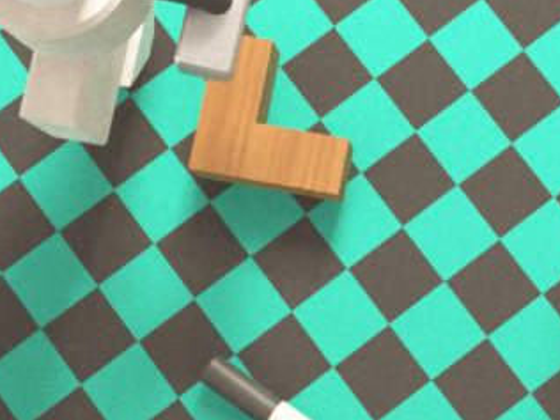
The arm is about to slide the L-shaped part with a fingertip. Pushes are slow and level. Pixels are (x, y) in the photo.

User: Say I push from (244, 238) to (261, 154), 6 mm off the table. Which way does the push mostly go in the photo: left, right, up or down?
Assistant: up

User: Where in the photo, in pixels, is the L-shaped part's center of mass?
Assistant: (261, 130)

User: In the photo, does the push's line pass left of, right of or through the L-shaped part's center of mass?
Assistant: Through it

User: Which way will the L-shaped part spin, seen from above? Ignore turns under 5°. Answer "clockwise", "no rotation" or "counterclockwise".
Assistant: no rotation
